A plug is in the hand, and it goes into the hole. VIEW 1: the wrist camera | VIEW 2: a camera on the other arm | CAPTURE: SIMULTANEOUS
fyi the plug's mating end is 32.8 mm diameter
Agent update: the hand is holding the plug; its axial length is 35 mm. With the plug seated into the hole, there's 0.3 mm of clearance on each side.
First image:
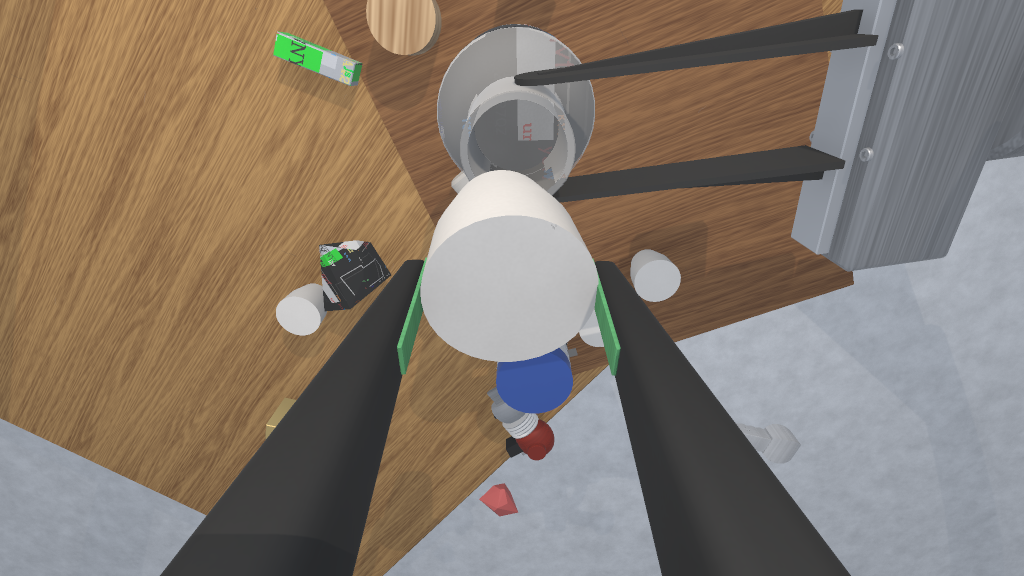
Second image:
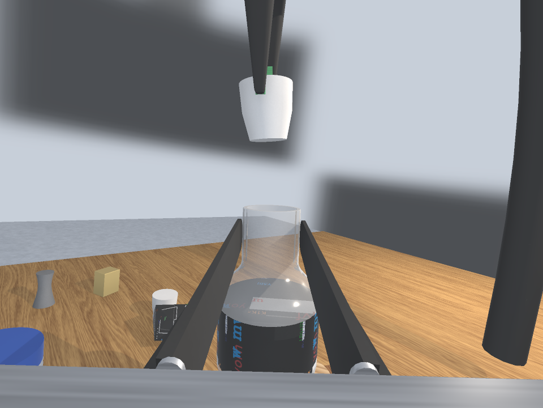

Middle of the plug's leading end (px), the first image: (501, 216)
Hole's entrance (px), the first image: (517, 152)
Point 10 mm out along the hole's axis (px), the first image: (518, 161)
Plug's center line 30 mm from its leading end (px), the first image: (508, 281)
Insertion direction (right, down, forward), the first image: [0.00, -0.51, 0.86]
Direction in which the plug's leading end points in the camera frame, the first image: [-0.07, -0.56, 0.82]
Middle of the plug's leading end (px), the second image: (268, 140)
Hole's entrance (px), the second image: (271, 207)
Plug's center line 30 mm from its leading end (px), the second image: (266, 92)
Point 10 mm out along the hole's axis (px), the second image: (272, 192)
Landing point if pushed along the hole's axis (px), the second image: (266, 206)
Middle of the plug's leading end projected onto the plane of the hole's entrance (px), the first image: (503, 166)
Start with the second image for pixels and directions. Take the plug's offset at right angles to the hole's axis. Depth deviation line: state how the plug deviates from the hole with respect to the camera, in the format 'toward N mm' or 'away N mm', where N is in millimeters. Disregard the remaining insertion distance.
away 5.1 mm
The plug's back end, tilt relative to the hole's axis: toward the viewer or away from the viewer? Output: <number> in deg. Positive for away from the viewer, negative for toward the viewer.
-3
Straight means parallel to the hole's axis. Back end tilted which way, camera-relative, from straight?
Toward the camera.
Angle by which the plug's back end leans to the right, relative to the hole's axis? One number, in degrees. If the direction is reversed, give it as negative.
-4
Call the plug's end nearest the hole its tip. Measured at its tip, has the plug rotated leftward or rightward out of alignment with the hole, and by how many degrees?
Rightward, 4°
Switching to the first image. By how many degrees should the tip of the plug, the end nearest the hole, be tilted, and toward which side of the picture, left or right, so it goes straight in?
4° to the right
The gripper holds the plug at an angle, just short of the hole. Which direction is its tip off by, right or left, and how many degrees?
Left, 4 degrees
